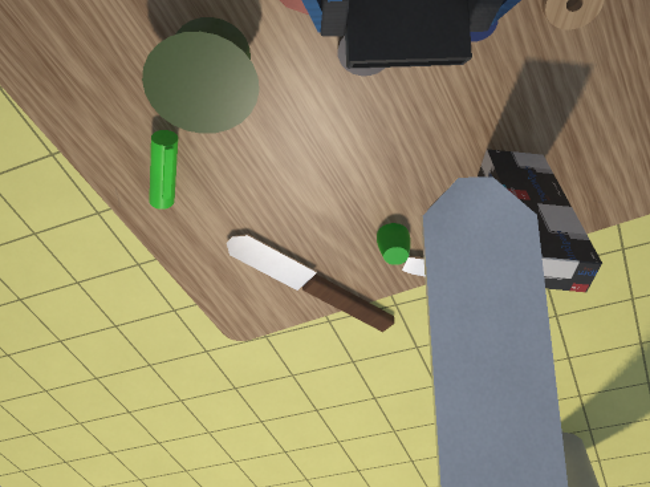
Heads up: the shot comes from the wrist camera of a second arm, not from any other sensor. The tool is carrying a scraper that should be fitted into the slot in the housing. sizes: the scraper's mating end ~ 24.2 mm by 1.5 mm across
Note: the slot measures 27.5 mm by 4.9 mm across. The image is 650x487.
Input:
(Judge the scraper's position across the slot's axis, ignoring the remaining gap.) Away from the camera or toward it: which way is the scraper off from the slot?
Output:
toward

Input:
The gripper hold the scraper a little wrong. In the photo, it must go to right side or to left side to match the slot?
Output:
Left side

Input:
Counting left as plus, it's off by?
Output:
-13 mm

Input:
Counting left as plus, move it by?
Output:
13 mm

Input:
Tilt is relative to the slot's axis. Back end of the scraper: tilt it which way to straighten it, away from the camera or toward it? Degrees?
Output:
Away from the camera, 6.5°

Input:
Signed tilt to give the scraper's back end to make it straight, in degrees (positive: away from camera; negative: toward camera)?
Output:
+6.5°
